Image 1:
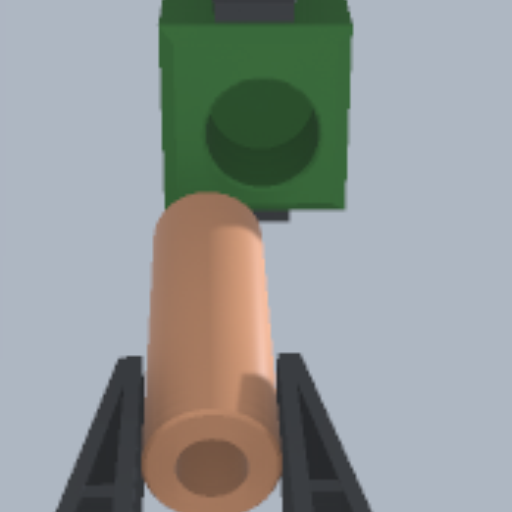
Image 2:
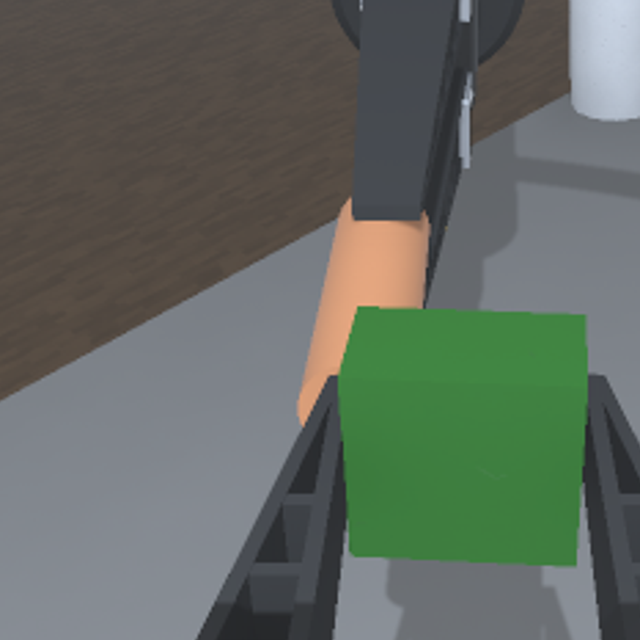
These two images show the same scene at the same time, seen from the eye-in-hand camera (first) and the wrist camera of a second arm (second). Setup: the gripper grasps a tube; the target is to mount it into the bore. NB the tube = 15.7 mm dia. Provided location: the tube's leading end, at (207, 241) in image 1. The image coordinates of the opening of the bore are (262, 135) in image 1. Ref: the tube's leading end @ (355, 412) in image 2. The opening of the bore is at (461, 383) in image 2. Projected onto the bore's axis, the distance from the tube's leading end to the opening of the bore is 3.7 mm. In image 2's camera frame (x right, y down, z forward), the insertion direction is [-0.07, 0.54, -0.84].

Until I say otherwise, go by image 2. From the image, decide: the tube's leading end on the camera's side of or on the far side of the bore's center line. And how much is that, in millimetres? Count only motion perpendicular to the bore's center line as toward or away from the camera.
10.4 mm to the far side
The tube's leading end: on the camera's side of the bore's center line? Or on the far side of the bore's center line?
Far side
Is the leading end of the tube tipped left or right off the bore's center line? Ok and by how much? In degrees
3.2° right
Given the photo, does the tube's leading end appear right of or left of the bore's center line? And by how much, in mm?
13.0 mm left
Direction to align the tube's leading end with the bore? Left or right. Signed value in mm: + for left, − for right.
-13.0
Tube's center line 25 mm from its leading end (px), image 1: (209, 336)
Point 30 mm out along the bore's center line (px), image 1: (267, 228)
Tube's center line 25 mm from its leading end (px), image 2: (370, 311)
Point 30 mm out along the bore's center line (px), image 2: (476, 269)
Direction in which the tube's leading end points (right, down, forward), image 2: [-0.02, 0.56, -0.83]
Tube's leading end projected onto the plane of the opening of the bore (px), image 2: (351, 428)
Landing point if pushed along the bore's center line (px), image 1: (208, 230)
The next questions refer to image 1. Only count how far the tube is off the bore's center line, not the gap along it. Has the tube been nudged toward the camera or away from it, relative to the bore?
Away from it
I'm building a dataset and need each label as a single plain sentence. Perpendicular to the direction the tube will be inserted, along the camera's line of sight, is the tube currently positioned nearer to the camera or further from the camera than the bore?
It is positioned further from the camera.
